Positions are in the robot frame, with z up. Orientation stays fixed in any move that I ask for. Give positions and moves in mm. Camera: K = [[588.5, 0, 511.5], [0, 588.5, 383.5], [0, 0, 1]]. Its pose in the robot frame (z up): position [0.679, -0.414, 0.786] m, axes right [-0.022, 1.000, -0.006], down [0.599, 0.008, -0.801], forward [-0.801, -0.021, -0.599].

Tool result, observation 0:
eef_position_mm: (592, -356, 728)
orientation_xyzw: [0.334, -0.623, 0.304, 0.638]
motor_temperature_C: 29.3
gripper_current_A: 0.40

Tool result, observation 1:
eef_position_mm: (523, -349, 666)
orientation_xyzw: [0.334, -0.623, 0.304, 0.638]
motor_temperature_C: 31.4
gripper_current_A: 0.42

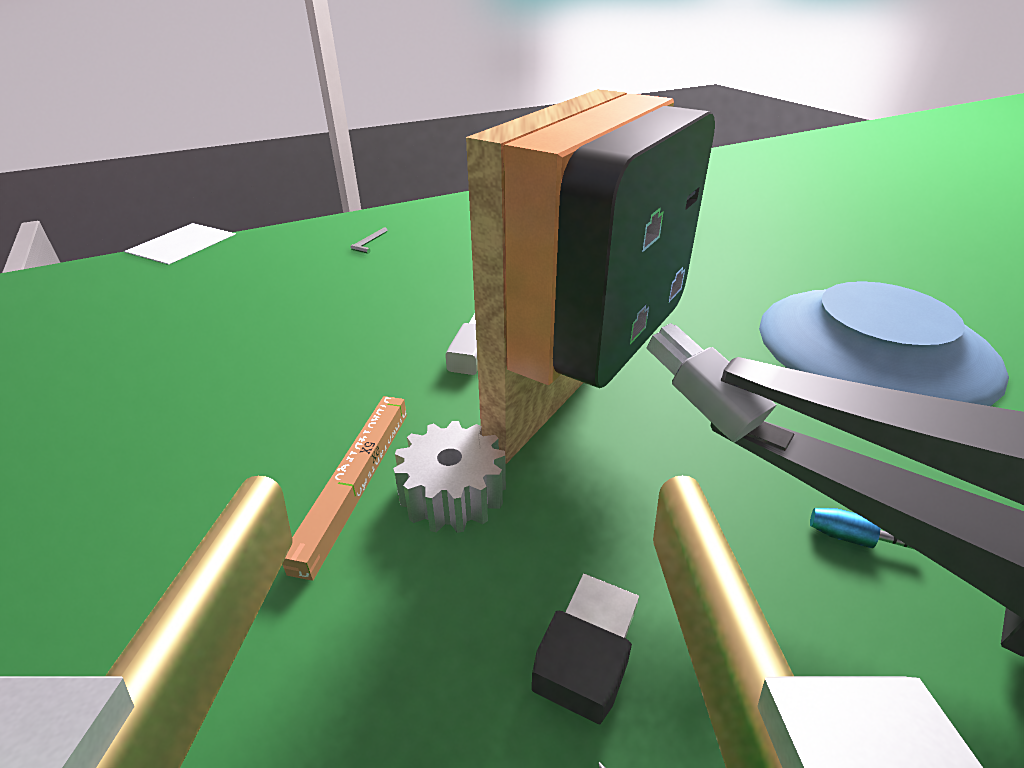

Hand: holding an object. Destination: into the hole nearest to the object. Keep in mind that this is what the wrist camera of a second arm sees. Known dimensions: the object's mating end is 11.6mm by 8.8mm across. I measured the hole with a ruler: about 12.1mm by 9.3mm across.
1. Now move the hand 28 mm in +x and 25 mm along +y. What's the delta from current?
(28, 25, 0)
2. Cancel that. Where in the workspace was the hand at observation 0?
(592, -356, 728)
